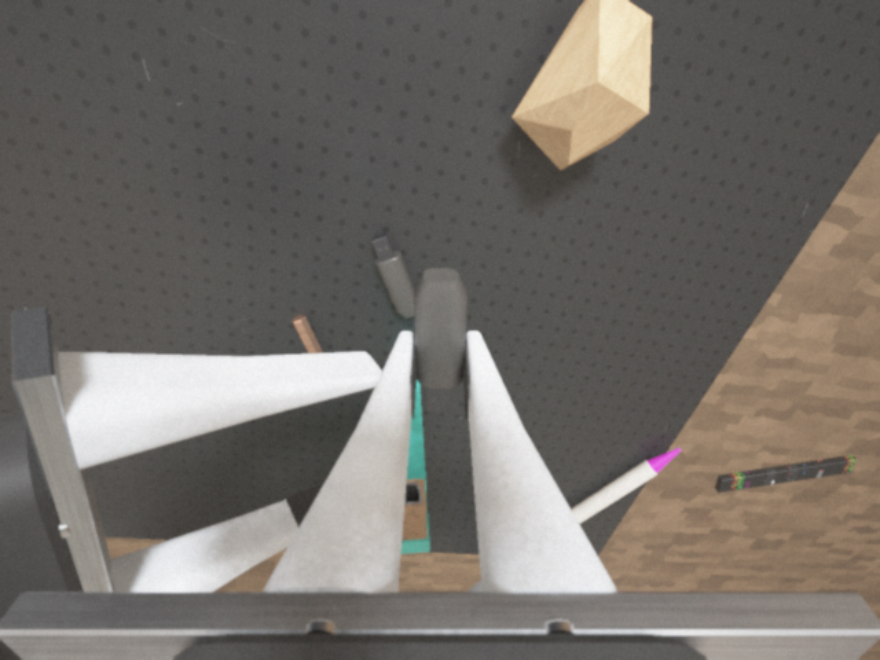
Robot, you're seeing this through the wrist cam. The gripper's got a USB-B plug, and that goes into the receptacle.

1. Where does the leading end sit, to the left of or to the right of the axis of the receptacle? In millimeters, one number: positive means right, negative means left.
12
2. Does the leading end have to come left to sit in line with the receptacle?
Yes
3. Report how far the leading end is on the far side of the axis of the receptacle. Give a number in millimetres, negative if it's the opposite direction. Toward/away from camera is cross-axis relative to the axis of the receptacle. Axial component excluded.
1
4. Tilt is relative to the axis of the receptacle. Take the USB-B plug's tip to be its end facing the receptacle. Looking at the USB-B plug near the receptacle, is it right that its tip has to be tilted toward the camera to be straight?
Yes
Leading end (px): [439, 403]
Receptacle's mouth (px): [407, 493]
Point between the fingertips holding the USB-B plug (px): [439, 348]
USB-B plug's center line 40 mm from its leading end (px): [440, 304]
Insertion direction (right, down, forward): [0.00, 0.84, 0.54]
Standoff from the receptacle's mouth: 44 mm
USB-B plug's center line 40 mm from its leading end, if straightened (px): [439, 295]
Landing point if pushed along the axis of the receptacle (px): [439, 490]
